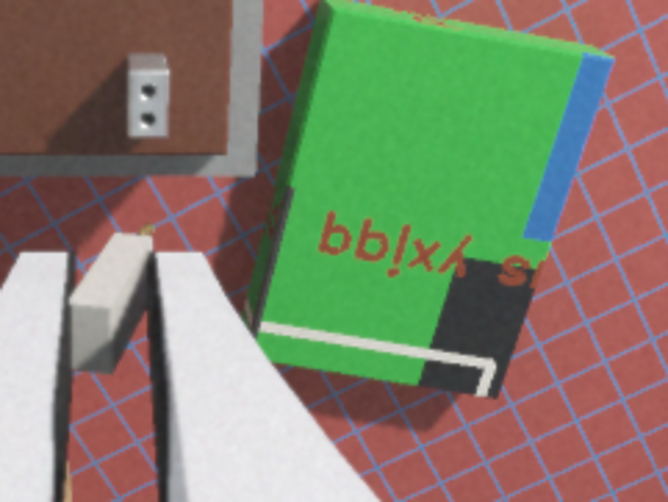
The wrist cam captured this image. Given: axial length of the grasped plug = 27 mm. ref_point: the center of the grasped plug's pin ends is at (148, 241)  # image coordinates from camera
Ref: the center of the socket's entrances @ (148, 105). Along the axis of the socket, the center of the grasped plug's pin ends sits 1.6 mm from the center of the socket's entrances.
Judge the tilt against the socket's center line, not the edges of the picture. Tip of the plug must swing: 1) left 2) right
1
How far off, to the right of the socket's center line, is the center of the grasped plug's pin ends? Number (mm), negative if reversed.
-1.4
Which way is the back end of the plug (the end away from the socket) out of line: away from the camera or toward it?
Toward it
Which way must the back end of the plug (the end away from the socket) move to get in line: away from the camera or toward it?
Away from the camera
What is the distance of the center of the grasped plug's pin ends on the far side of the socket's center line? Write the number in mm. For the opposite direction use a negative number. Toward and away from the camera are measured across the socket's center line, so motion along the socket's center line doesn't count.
17.0
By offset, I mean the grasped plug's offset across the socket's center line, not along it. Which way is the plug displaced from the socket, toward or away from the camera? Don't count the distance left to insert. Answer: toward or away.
away
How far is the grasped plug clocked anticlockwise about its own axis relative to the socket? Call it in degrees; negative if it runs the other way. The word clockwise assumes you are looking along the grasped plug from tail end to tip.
0
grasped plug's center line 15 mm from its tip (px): (118, 290)
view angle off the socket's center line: 16°
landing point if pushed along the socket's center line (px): (148, 236)
